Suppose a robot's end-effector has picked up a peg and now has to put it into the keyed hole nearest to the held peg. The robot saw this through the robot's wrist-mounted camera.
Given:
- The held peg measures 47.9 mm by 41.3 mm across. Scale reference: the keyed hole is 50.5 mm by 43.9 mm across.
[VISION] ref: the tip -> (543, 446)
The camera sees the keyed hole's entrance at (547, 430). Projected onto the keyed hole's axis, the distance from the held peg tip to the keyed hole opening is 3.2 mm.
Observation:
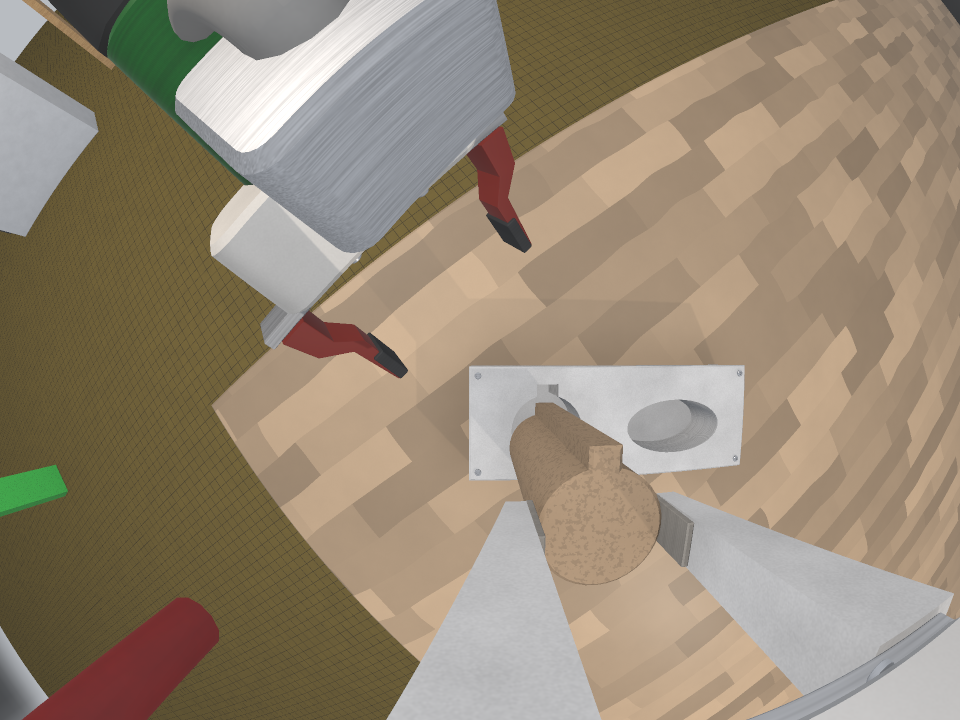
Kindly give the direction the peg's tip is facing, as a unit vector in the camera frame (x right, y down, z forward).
[0.01, 0.01, 1.00]

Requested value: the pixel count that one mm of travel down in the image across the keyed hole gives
1.6

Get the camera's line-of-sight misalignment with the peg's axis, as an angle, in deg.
15

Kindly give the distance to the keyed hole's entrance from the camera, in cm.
25.8 cm

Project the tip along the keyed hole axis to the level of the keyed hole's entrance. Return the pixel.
(542, 445)

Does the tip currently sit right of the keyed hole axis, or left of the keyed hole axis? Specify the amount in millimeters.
2.8 mm left

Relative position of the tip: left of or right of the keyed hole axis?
left

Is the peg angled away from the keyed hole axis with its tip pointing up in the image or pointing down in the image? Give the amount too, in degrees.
0°

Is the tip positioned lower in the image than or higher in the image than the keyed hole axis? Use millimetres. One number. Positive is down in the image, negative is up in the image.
+9.4

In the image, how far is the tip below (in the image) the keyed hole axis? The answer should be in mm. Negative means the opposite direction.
+9.4
